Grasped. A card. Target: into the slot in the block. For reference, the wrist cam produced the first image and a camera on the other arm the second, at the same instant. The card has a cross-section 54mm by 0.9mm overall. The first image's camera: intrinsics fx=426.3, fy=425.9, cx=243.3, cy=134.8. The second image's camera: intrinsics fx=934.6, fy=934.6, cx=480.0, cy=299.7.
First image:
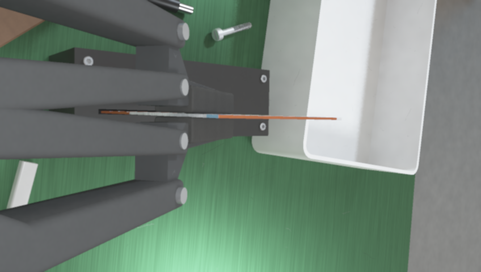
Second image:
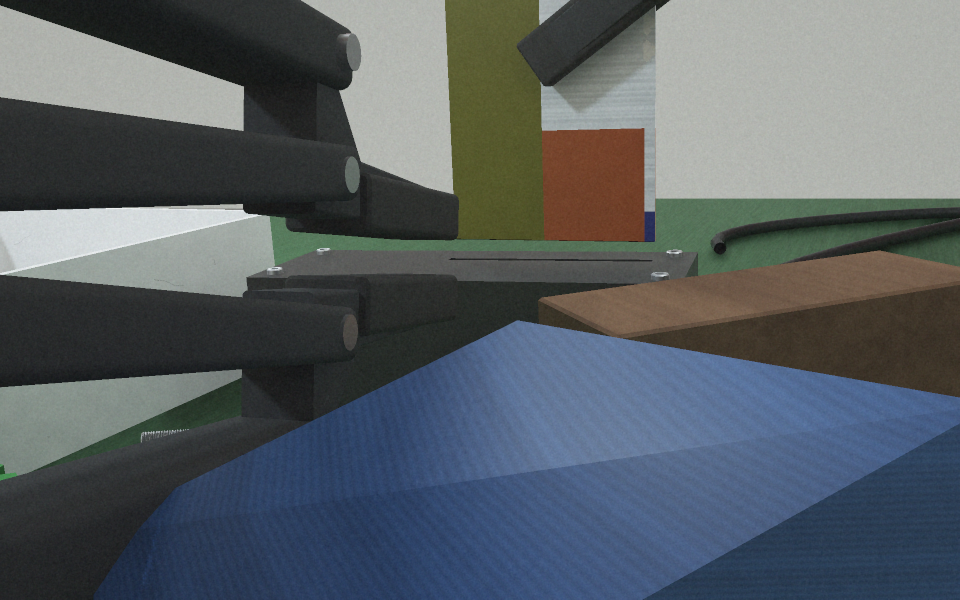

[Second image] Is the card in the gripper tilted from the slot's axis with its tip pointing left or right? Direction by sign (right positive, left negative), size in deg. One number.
-1
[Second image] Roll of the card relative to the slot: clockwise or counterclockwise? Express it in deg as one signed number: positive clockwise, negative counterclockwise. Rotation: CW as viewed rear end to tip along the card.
0
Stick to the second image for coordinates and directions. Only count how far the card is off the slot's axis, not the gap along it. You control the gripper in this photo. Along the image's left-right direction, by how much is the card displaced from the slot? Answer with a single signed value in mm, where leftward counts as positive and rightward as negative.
-1.4 mm
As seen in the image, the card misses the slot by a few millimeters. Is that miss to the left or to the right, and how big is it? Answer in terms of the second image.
To the right, 1.4 mm
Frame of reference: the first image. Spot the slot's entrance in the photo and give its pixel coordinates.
x=155, y=112
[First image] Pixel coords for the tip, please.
x=157, y=113
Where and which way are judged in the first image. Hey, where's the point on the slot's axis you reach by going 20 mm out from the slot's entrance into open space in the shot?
x=176, y=113
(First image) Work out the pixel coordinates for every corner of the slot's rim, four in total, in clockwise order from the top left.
x=98, y=109, x=202, y=111, x=202, y=116, x=98, y=114
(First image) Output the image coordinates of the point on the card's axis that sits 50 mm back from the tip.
x=220, y=115
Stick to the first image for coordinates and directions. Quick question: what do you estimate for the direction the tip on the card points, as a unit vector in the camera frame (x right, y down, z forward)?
[-0.63, -0.06, 0.77]
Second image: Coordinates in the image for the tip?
x=552, y=240
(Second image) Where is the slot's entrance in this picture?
x=547, y=259
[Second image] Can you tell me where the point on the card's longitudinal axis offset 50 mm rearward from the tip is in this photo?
x=547, y=44
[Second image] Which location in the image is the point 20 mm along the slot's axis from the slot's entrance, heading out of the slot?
x=544, y=184
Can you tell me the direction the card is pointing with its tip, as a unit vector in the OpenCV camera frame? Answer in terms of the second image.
[0.04, 0.97, 0.22]
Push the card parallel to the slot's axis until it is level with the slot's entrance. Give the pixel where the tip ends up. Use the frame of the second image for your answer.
x=552, y=259
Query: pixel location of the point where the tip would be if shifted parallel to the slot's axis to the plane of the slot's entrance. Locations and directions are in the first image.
x=152, y=113
